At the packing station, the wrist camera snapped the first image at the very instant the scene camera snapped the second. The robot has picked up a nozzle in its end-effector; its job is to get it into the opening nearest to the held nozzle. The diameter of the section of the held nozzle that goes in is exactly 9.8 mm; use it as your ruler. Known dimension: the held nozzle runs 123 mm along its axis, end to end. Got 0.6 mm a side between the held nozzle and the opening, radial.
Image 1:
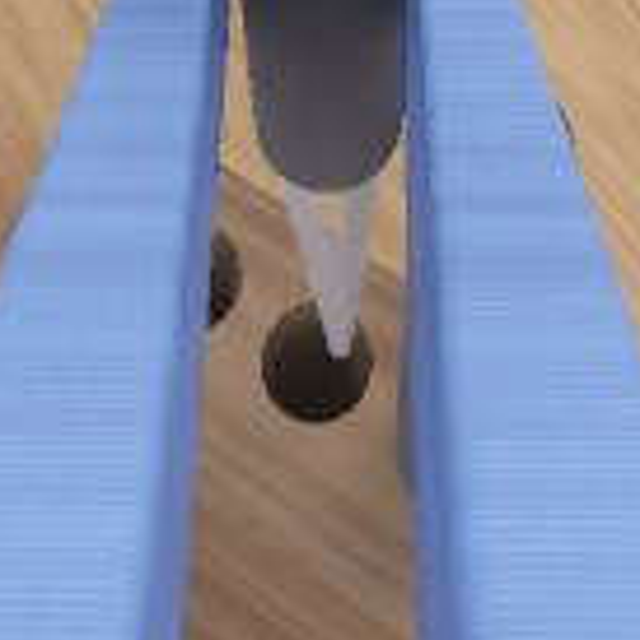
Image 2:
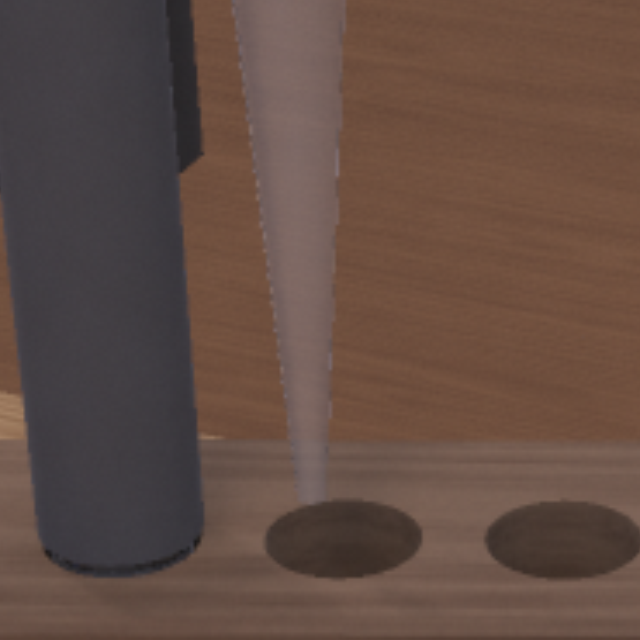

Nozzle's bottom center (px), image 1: [340, 346]
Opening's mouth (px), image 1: [316, 361]
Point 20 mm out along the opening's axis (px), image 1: [316, 283]
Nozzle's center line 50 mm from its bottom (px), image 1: [329, 141]
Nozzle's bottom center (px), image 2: [312, 497]
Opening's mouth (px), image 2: [343, 538]
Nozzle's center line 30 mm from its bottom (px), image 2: [291, 68]
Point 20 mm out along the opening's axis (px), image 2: [331, 271]
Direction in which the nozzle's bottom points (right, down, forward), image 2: [0.00, 0.86, 0.52]
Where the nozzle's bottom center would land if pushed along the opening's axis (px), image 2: [314, 547]
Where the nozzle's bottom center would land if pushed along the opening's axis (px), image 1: [339, 360]
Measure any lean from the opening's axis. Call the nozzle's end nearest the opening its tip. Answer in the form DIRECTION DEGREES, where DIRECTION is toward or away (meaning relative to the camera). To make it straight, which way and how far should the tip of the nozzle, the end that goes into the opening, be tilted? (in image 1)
toward 2
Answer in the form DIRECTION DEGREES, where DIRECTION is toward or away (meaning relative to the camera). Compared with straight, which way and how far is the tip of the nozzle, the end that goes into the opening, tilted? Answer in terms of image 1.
away 2
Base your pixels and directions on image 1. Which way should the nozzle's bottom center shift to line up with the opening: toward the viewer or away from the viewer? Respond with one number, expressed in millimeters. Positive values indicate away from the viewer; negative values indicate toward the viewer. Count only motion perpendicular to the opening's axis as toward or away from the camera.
0
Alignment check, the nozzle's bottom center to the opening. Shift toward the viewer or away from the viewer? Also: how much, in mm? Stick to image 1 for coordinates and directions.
0 mm
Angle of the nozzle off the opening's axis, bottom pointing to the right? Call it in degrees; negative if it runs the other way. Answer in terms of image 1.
1
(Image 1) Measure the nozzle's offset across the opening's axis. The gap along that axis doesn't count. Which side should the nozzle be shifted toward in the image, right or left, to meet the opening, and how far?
Left, 2 mm
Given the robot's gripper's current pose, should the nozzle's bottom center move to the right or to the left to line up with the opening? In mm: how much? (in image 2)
Right, 2 mm
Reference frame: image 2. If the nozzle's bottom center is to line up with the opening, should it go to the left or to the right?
Right
